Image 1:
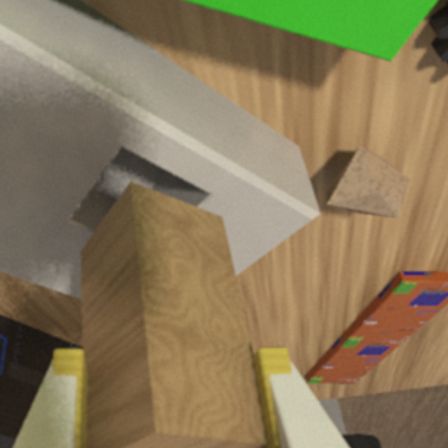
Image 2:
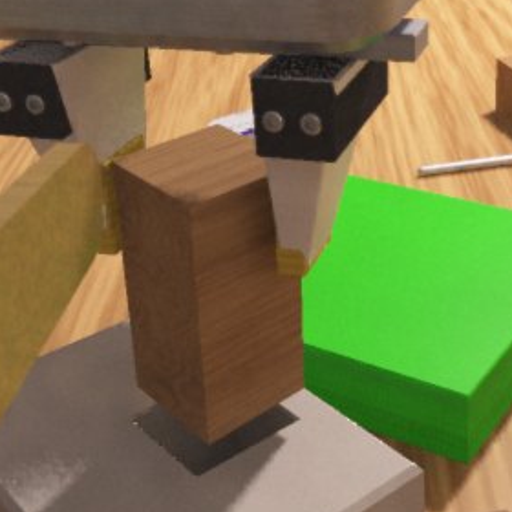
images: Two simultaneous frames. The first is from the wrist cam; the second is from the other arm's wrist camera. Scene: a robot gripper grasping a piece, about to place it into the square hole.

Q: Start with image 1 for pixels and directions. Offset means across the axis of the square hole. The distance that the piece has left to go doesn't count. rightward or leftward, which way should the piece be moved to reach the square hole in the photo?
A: leftward

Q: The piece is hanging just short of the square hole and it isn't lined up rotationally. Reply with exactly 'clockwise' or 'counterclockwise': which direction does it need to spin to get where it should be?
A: clockwise

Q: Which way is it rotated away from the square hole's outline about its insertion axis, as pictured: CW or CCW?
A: CCW

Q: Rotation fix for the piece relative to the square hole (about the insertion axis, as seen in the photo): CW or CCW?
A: CW

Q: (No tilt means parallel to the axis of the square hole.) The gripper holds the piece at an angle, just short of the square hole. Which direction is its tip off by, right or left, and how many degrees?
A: Left, 3.1 degrees

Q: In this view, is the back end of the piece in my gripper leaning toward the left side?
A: No

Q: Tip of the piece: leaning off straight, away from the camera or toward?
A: Toward

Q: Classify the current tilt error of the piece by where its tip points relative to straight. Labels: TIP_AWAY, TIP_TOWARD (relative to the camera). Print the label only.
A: TIP_TOWARD

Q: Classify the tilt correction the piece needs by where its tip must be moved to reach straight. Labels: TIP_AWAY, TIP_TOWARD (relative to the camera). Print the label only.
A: TIP_AWAY

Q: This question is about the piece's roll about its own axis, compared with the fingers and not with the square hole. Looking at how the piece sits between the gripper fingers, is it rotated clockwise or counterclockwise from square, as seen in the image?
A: Clockwise

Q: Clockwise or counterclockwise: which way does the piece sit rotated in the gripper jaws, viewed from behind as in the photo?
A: Clockwise
